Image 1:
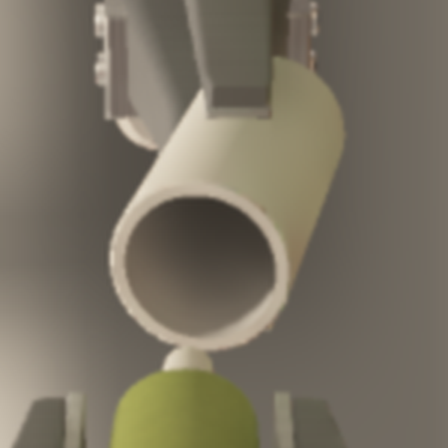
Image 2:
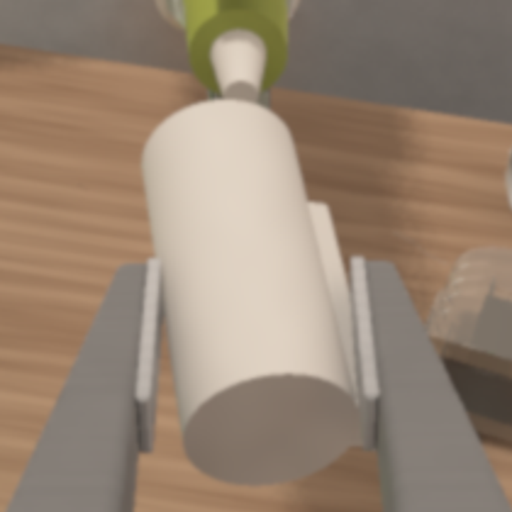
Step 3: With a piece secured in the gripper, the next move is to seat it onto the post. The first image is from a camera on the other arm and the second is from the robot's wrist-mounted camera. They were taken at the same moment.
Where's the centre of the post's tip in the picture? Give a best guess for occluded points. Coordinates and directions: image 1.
(188,366)
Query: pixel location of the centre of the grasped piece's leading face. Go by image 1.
(199,268)
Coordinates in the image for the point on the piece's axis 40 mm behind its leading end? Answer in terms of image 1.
(264,137)
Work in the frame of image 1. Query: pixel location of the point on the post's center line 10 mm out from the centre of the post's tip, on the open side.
(191,312)
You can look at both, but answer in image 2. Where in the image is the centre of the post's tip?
(240,95)
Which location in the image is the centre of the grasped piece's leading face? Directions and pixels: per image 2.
(217,157)
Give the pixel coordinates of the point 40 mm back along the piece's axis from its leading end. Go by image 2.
(268,415)
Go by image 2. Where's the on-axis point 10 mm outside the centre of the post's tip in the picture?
(243,137)
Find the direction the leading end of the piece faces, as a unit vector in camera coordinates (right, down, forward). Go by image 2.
[-0.15, -0.73, 0.66]
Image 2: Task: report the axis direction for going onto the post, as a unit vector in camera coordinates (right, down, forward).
[-0.04, -0.62, 0.79]
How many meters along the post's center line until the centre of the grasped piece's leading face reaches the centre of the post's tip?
0.0132 m
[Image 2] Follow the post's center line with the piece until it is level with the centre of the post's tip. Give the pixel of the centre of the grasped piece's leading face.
(215,101)
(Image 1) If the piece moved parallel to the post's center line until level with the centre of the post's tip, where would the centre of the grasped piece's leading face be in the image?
(197,337)
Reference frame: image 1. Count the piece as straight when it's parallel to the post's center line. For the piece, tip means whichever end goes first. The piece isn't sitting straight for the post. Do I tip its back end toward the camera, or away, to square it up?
Toward
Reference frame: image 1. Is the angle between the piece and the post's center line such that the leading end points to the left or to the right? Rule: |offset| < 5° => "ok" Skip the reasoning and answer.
Left
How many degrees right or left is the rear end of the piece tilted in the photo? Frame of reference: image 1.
10° right.
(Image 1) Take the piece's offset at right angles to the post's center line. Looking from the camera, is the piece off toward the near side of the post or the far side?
Near side
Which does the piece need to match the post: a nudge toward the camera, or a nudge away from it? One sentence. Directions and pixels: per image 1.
It needs a nudge away from the camera.
